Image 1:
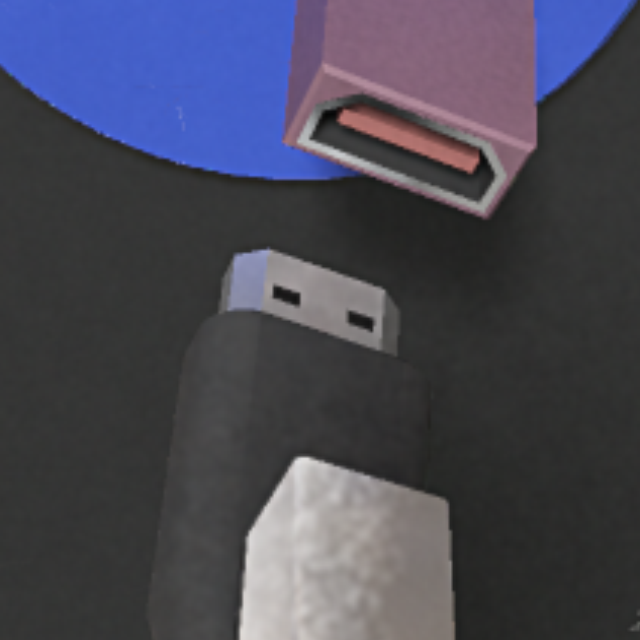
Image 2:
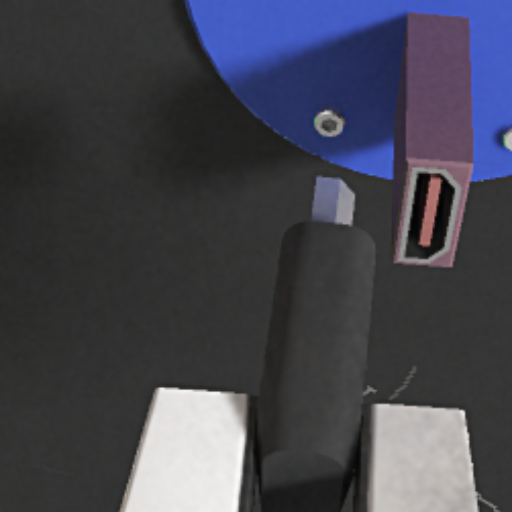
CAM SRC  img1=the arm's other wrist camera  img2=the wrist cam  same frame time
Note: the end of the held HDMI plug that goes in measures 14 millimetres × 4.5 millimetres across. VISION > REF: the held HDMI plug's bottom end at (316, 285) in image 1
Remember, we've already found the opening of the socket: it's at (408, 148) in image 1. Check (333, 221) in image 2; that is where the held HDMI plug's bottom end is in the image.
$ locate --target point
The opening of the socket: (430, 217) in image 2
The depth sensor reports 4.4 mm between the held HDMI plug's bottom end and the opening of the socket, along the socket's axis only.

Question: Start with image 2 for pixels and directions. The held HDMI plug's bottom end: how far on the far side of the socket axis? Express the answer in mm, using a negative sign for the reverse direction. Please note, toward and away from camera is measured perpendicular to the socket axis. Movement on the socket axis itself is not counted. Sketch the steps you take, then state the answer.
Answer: Image 2: tip at (333, 221), socket at (430, 217)
Image 1: tip at (316, 285), socket at (408, 148)
Let g be the gap along the axis, d the offset away from image 2's camera, and s the offset to the right in image 2
s ≈ -11.7 mm
In image 2 it looks 0.3 mm out along the axis: 0.7 g + 0.71 d + 0.04 s = 0.3
In image 1 it looks -6.8 mm across the axis (right is positive): 0.95 d + 0.32 s = -6.8
Solving: g = 4.4 mm, d = -3.2 mm
Answer: -3.2

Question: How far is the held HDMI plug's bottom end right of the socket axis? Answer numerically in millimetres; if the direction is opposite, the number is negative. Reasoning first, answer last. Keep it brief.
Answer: Tip at (333, 221), socket at (430, 217)
Gap along the axis ≈ 4.4 mm
Pushed straight in, it lands at (334, 195)
Its miss has a component of 95.8 px left
Scale that way ≈ 8.22 px/mm
Offset = 95.8 / 8.22 = 11.7 mm
Answer: -11.7

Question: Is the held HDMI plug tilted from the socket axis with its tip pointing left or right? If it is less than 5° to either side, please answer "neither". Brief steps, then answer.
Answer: Tip at (333, 221)
30 mm back along its center line: (308, 427)
If it were straight, that would be at (320, 428)
The difference has a component of 11.2 px left
At about 9.57 px/mm, that's 11.2 / 9.57 = 1.2 mm
Its tail end leans asin(1.2 / 30) = 2° that way, so its tip points right
Answer: neither
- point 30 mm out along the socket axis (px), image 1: (395, 457)
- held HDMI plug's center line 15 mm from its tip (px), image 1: (302, 435)
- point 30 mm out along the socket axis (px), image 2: (430, 415)
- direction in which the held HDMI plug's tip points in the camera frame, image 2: [0.07, -0.84, 0.54]
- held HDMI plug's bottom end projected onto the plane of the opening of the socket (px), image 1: (319, 245)

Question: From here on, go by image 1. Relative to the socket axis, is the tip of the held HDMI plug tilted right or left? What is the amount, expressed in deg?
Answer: right, 1°
